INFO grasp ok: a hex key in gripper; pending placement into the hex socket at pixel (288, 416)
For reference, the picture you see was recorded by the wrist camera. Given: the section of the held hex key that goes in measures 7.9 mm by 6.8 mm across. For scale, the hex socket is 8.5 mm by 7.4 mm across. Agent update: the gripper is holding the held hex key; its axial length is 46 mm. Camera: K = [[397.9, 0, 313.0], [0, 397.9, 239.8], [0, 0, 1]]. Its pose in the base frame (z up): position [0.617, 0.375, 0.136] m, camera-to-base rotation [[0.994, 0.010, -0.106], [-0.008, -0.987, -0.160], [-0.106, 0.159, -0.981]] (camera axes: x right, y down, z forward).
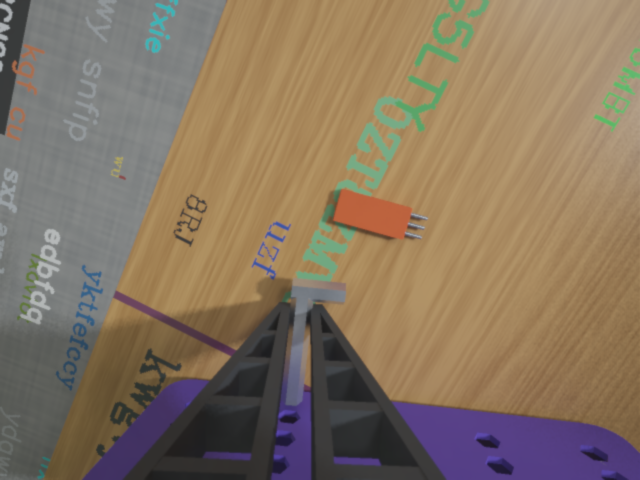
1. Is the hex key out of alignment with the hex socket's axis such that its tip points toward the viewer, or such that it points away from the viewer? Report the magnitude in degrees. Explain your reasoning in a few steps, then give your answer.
If it were straight, the hex key would be seen about 58° from end-on
It's seen about 60° from end-on
Its tail end leans 60 - 58 = 2° away from the viewer, so its tip points toward the viewer
=> Toward, 2°

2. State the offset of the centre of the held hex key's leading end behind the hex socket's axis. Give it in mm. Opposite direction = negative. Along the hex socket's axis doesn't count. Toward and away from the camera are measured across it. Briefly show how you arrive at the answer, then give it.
Tip at (291, 401), hex socket at (288, 416)
Gap along the axis ≈ 1.8 mm
Pushed straight in, it lands at (291, 405)
Its miss has a component of 10.9 px away from the viewer
Scale that way ≈ 1.65 px/mm
Offset = 10.9 / 1.65 = 6.6 mm
=> 6.6

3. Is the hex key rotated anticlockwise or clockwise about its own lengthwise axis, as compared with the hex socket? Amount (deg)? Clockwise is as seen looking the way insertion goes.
Anticlockwise, 7°

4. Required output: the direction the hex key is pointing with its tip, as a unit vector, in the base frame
[-0.11, -0.99, 0.04]

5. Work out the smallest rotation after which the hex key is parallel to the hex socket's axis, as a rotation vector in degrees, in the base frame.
[2, 0, 3]

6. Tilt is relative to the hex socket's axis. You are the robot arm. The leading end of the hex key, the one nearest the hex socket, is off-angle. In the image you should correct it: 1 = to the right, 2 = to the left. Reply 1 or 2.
1

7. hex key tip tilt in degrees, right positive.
-3

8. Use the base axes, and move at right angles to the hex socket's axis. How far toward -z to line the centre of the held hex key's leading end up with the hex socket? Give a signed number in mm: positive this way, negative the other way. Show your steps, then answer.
Move to the right ≈ -0.6 mm, along [0.99, -0.07, -0.13]
Move away from the viewer ≈ -6.6 mm, along [-0.13, 0.01, -0.99]
z: -0.6 × -0.13 + -6.6 × -0.99 = 6.6 mm
=> -6.6

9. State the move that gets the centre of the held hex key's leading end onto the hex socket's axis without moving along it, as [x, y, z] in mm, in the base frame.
[0.3, 0.0, 6.6]
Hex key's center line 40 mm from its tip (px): (302, 295)
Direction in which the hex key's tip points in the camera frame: [-0.11, 0.99, 0.13]
